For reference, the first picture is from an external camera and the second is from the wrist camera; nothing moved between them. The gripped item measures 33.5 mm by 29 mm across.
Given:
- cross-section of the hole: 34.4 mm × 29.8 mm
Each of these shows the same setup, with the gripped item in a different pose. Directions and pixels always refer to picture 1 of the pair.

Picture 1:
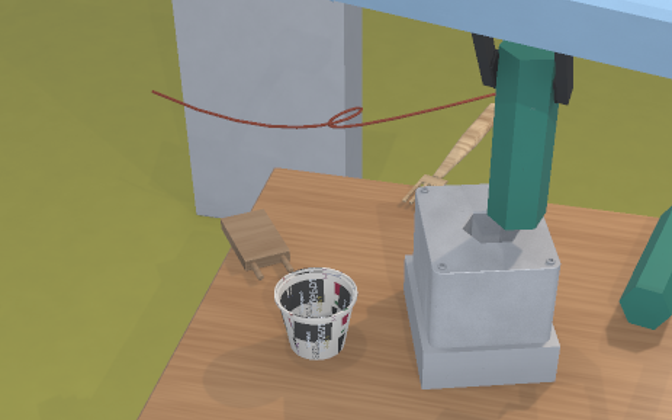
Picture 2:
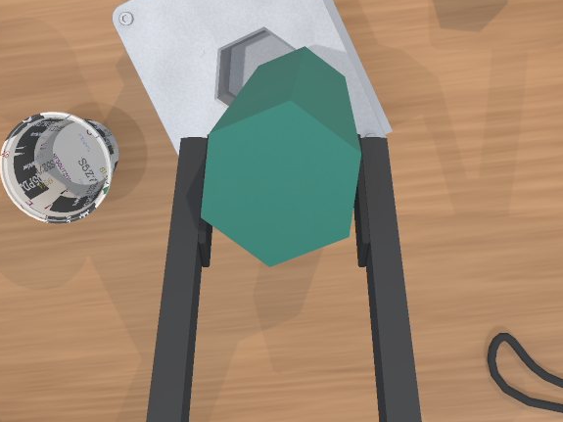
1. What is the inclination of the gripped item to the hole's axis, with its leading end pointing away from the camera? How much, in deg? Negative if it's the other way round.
4

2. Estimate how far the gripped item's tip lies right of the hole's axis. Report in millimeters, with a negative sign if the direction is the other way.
13.1

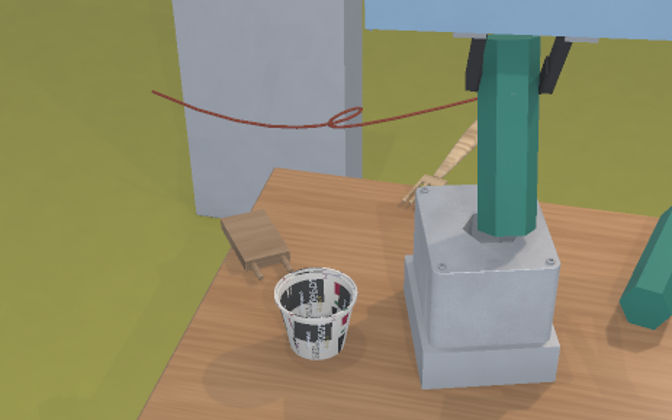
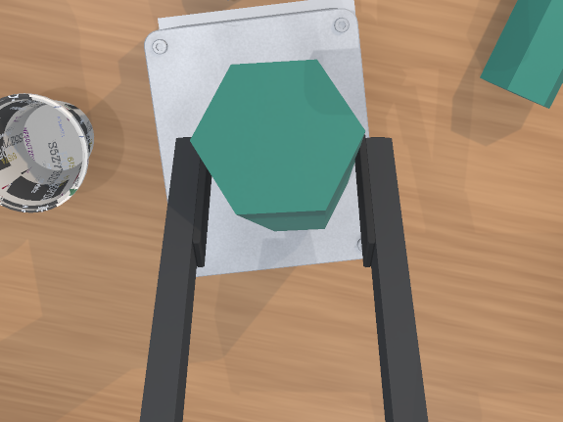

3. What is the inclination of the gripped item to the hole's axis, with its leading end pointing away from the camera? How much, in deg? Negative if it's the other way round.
-19

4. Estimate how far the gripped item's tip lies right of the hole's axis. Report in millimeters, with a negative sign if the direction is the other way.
8.5
